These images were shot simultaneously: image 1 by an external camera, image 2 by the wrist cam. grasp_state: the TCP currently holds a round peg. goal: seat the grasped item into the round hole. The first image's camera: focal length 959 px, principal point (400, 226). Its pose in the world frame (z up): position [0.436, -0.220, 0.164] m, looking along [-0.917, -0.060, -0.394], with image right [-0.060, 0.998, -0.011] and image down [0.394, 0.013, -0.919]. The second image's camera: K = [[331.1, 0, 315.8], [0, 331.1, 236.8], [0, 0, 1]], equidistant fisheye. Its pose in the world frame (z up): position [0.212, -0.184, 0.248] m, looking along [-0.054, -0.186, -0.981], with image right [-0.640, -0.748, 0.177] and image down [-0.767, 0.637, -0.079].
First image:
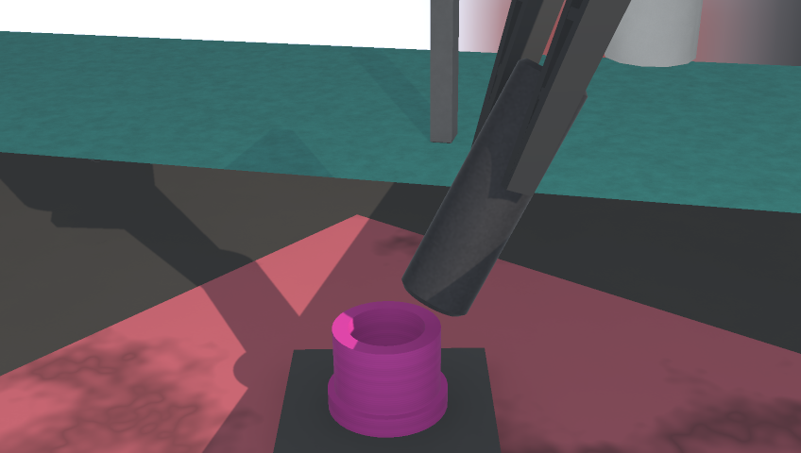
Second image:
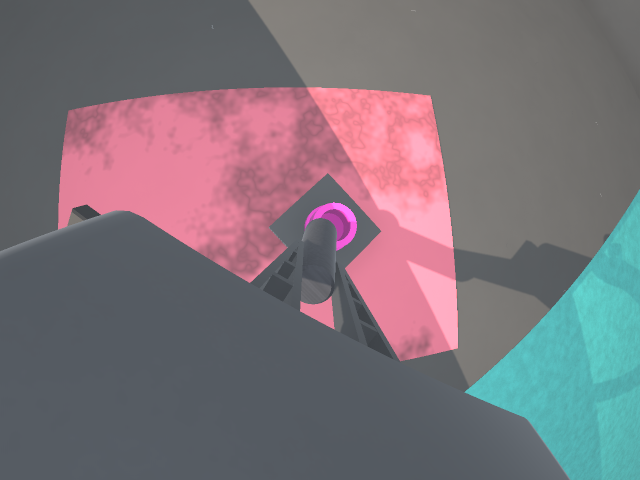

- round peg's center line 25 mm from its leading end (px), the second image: (318, 248)
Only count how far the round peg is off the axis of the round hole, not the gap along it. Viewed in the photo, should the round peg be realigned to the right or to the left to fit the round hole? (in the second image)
Right
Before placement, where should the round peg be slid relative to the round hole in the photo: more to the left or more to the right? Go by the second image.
It should be slid more to the right.
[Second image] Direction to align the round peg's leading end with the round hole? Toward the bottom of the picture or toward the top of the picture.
up
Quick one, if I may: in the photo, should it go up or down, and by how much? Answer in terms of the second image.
Up, 6 mm
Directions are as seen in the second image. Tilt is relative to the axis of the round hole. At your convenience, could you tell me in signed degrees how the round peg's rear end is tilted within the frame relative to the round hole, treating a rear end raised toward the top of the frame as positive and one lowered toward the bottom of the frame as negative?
-26°
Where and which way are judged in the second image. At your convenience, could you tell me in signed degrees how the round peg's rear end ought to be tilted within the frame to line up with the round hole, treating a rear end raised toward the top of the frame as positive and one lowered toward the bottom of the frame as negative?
+26°
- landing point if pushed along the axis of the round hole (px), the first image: (432, 332)
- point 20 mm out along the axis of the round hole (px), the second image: (342, 221)
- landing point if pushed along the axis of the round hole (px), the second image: (318, 234)
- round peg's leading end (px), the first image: (432, 299)
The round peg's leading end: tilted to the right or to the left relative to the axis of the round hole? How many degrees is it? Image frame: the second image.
13 deg right
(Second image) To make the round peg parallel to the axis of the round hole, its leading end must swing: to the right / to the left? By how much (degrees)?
13 deg left
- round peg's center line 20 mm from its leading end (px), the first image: (466, 236)
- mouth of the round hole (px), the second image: (335, 225)
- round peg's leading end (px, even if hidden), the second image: (320, 232)
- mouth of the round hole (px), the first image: (386, 326)
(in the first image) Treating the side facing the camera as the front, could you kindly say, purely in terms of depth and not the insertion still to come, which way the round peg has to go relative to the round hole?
Toward the back
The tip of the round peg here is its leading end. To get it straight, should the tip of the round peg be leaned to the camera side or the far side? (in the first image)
Lean it 10° to the far side.
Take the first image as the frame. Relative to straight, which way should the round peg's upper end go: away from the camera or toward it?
Its upper end should go toward the camera.
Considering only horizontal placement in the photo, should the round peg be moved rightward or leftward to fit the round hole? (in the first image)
It should be moved leftward.
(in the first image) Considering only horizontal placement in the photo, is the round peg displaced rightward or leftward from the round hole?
It's displaced rightward.
